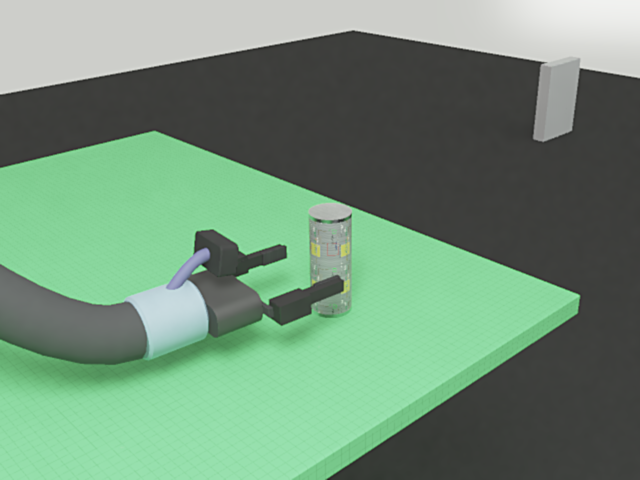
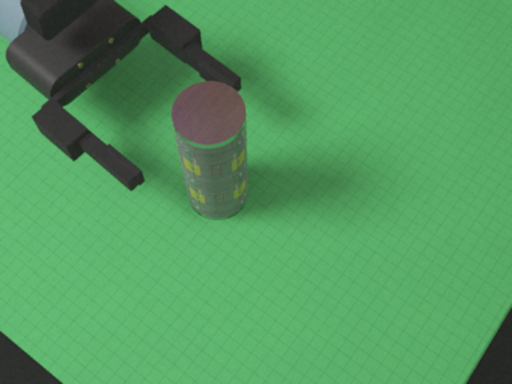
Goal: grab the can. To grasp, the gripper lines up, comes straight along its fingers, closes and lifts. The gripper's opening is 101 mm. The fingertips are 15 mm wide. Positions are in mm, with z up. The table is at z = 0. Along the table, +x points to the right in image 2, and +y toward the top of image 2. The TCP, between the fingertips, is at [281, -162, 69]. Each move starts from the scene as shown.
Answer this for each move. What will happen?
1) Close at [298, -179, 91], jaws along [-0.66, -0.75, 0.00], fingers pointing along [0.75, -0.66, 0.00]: It's held firmly, and lifts cleanly.
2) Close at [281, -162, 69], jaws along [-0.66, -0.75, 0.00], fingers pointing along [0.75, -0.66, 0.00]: The fingers miss it, and close on air.
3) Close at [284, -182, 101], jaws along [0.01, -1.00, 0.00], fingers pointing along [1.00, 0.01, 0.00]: A finger catches its edge, and pushes it aside.
